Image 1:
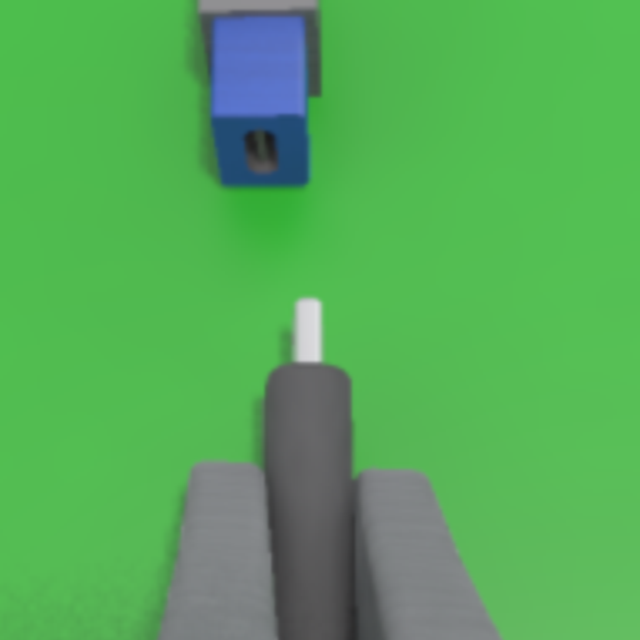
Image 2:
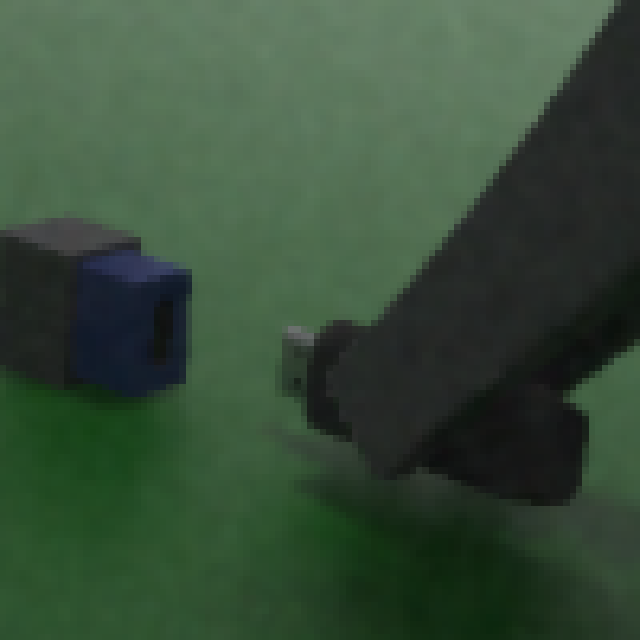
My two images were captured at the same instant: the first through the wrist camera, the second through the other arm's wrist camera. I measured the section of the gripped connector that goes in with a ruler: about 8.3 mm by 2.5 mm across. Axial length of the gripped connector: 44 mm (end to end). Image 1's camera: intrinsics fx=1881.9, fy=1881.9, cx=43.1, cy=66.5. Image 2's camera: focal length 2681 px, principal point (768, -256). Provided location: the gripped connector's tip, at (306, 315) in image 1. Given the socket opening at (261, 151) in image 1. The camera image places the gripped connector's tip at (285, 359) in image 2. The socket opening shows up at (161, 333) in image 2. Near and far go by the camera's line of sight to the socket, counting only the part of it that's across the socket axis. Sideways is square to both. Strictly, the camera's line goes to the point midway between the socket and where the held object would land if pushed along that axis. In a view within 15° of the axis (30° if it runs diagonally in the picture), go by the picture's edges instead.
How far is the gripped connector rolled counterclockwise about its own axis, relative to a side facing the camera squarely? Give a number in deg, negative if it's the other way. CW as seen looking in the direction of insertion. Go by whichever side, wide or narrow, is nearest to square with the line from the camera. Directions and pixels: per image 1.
-4
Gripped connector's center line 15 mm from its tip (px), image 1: (307, 473)
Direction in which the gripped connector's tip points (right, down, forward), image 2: [-0.81, -0.11, 0.57]
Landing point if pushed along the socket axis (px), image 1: (305, 150)

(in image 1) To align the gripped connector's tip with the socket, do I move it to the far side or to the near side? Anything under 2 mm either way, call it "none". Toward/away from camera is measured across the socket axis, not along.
none
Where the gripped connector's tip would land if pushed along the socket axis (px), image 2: (188, 325)
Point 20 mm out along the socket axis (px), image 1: (259, 344)
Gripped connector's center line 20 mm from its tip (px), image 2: (408, 401)

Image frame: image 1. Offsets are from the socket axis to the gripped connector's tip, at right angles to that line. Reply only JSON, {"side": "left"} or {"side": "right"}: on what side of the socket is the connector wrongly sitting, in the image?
{"side": "right"}
